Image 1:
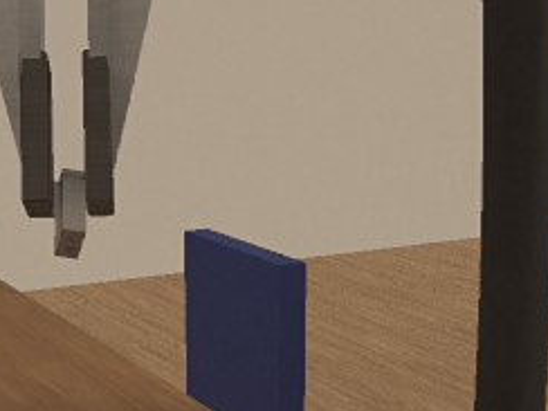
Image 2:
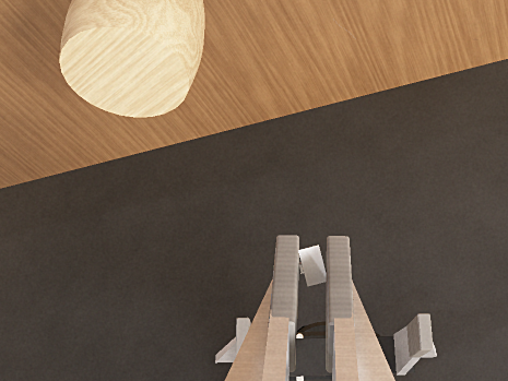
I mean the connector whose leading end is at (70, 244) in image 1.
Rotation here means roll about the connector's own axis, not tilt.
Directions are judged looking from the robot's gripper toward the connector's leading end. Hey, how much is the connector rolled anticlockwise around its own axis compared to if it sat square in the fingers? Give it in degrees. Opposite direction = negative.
15
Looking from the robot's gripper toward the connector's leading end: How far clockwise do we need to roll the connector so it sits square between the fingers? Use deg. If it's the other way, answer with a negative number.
15
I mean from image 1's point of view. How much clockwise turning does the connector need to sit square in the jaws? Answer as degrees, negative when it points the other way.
-15
